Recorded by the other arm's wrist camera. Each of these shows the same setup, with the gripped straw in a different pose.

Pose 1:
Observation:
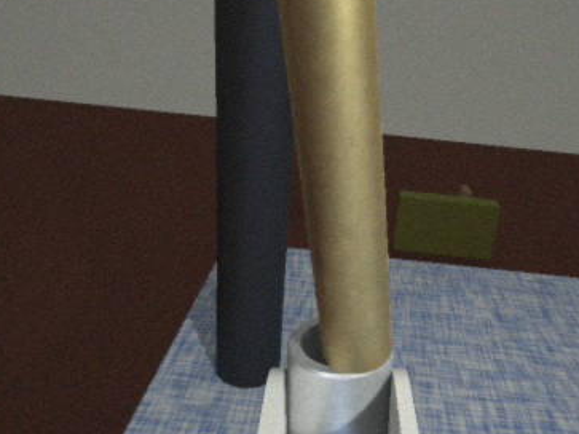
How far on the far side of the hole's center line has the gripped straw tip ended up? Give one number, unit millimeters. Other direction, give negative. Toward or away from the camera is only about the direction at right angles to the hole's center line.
-2.9
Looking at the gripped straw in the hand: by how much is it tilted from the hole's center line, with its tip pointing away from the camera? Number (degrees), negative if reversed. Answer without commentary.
11
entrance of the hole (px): (340, 342)

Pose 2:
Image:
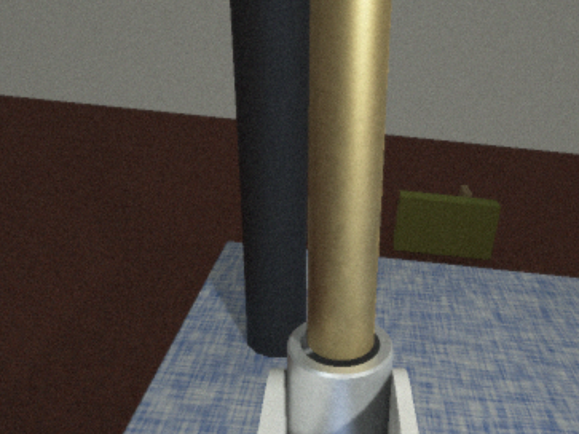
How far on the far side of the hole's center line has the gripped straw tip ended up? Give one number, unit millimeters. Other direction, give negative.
0.0
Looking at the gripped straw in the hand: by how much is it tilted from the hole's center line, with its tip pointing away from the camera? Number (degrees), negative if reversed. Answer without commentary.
0
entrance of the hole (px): (340, 342)

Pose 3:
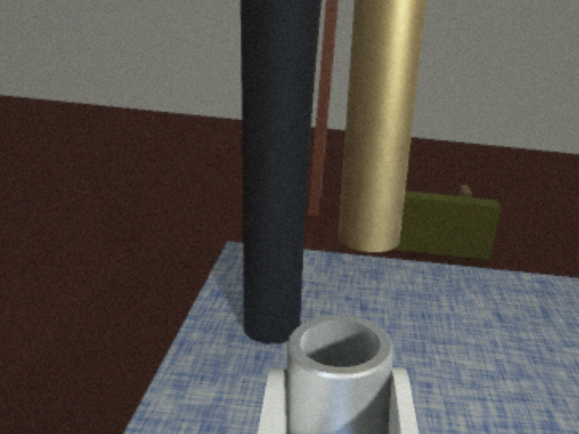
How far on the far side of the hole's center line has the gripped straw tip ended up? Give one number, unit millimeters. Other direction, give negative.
12.0
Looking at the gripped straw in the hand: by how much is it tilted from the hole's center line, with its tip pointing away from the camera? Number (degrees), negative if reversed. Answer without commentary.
2
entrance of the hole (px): (340, 342)

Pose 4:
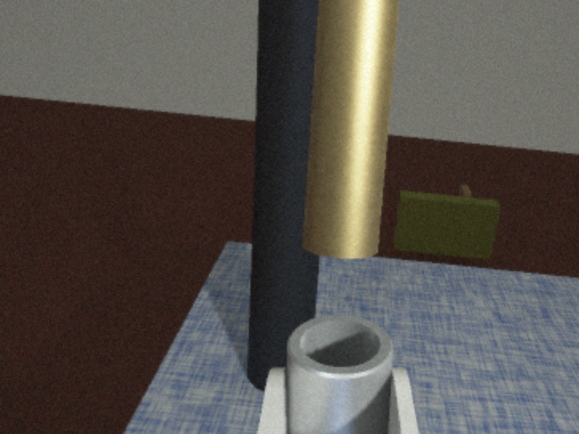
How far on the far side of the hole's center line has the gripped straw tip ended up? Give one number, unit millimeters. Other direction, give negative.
-4.2
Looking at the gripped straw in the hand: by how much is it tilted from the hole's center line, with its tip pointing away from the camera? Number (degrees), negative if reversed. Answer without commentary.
-10
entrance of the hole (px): (340, 342)

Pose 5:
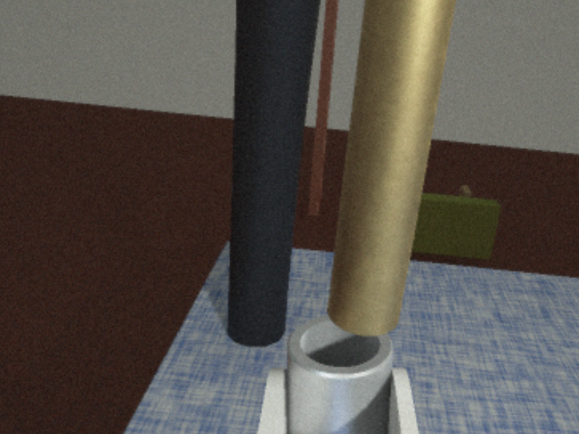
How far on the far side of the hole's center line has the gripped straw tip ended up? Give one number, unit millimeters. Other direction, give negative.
-4.1
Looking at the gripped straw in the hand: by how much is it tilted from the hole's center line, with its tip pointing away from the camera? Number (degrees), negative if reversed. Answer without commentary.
3
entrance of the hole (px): (340, 342)

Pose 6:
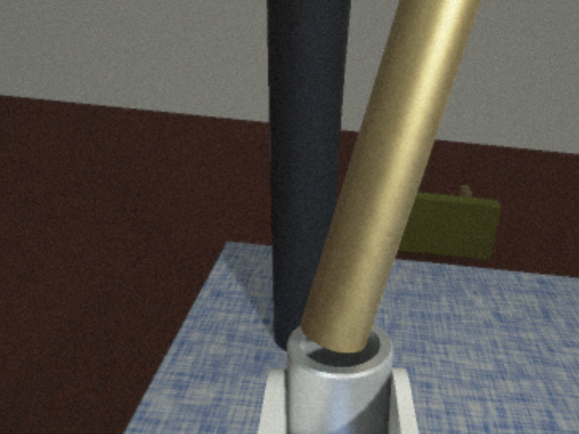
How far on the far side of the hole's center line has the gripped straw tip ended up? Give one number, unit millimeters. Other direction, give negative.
-1.4
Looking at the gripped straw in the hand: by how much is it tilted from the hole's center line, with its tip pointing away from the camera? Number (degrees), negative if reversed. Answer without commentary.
-6
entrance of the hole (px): (340, 342)

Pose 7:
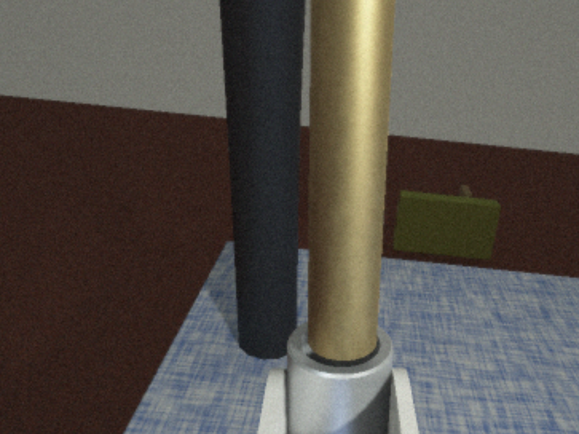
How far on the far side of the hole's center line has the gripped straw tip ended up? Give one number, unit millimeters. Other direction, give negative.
-2.6
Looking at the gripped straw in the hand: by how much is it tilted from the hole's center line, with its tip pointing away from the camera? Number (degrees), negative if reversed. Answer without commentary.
0
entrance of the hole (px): (340, 342)

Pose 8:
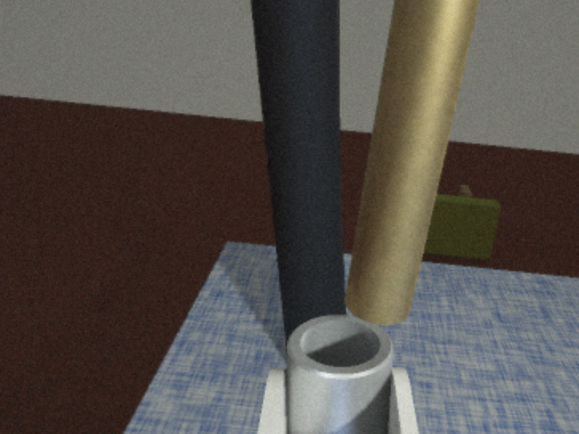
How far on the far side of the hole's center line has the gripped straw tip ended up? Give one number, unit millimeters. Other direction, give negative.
3.1
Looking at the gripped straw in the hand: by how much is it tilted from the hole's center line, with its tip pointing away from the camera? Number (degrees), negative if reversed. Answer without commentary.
5
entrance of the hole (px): (340, 342)
